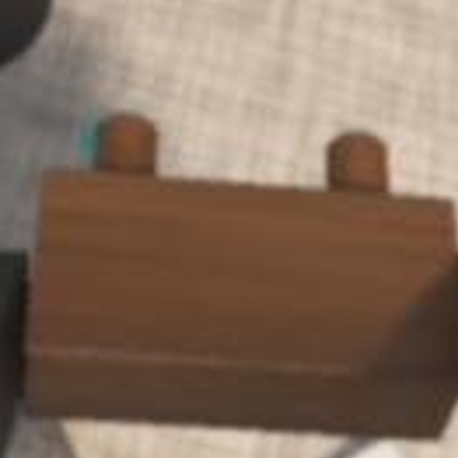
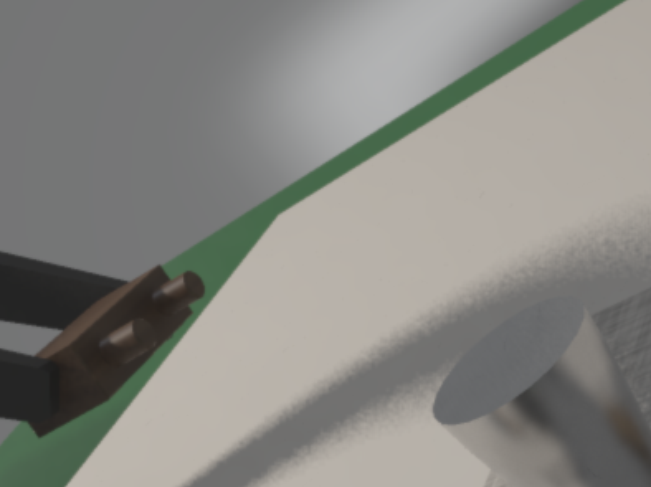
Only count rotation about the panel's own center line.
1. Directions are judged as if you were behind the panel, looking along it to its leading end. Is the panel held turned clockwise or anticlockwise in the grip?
clockwise
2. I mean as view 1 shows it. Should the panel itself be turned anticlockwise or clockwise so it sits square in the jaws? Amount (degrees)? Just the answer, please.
anticlockwise, 8 degrees
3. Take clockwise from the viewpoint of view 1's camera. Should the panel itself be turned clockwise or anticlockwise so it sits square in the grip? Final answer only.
anticlockwise
